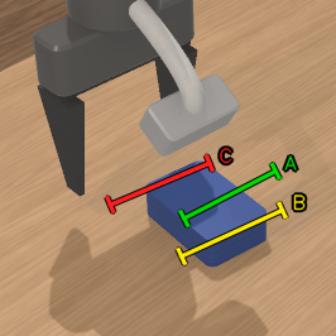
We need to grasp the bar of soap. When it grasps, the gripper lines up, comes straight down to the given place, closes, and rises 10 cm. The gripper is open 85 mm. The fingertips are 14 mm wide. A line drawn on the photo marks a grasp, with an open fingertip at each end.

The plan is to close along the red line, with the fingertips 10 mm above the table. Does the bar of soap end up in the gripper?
No.
